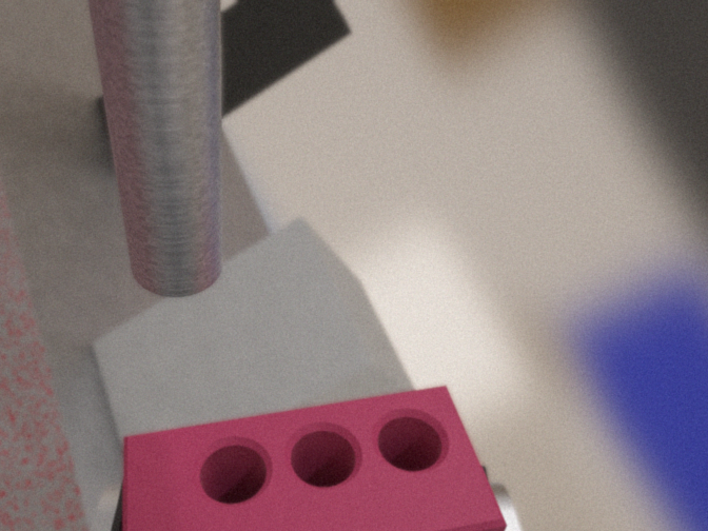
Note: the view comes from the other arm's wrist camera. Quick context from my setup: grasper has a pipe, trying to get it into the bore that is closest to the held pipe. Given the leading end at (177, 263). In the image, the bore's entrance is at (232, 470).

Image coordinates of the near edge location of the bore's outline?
(238, 499)
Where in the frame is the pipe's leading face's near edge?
(182, 297)
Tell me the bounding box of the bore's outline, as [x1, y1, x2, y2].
[199, 441, 266, 500]
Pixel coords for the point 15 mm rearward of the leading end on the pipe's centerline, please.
(168, 156)
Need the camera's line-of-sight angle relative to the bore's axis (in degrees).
31.6°
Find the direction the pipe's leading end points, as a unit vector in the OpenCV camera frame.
[-0.10, 0.64, 0.76]
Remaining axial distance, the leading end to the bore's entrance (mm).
46.8 mm
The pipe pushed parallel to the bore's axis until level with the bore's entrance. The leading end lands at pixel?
(217, 475)
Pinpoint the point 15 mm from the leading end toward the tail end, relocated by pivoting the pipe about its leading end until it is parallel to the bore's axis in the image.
(155, 149)
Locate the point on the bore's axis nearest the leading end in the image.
(199, 258)
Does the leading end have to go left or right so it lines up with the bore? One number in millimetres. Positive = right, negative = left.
2.6
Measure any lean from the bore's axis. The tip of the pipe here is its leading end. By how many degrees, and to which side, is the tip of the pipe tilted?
4.3° to the left
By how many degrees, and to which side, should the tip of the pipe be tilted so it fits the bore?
4.3° to the right
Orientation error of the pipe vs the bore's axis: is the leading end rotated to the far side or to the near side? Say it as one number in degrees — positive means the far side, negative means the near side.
5.3
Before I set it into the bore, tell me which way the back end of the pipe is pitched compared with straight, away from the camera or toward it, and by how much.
Toward the camera by 5.3°
